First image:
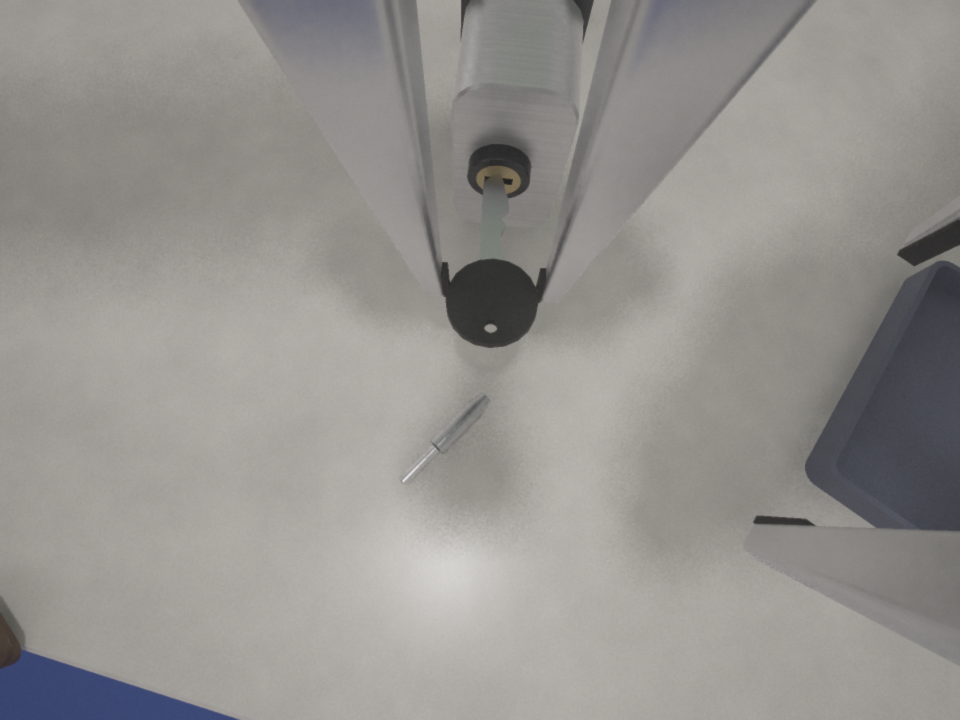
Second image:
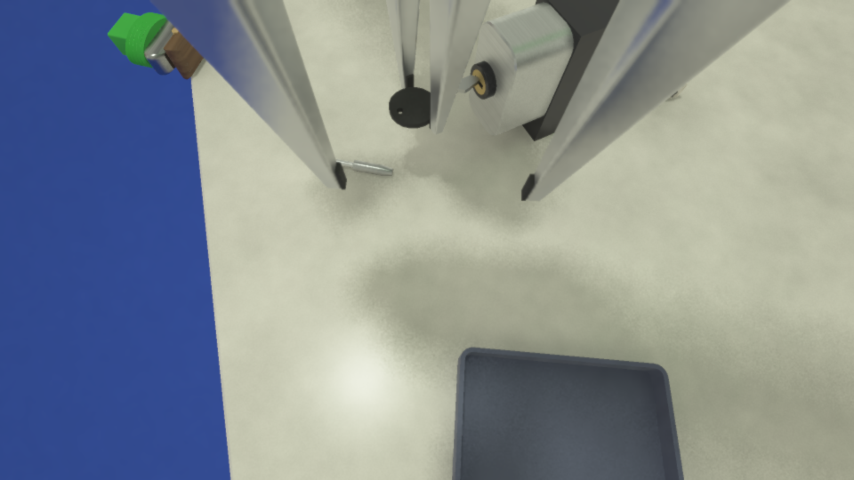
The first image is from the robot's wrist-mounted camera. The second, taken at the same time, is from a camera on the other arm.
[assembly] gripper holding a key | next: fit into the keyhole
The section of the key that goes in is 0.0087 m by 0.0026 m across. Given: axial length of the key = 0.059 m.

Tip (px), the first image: (497, 177)
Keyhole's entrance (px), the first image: (498, 180)
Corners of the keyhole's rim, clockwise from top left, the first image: (484, 175), (513, 178), (512, 185), (484, 182)
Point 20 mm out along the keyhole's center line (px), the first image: (493, 233)
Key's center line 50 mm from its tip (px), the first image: (491, 319)
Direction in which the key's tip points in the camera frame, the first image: [0.05, -0.95, 0.31]
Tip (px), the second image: (478, 79)
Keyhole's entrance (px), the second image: (478, 82)
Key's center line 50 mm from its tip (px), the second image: (404, 110)
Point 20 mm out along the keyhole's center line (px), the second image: (449, 93)
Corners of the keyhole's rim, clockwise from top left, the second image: (475, 74), (483, 85), (482, 89), (474, 79)
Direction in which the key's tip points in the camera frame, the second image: [0.87, -0.45, 0.22]
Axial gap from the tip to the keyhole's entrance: 0 mm
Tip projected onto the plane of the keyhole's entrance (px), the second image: (478, 79)
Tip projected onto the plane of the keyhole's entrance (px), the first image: (497, 177)

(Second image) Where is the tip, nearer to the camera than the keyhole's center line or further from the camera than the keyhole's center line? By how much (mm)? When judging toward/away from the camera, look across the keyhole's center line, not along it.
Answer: Nearer, 1 mm

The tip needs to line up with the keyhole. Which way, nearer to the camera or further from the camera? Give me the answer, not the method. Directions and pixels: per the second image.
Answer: Further

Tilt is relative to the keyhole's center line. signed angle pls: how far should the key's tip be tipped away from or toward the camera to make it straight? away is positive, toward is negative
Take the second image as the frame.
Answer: -2°

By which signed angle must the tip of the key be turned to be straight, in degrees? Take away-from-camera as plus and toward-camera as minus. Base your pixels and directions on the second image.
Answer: -2°

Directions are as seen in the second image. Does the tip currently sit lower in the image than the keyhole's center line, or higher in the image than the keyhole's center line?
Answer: Higher

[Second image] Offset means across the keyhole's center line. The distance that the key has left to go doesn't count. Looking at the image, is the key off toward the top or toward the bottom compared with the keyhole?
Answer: It's off toward the top of the image.

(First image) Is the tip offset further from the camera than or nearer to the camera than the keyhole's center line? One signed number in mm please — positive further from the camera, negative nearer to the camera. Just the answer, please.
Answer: -2
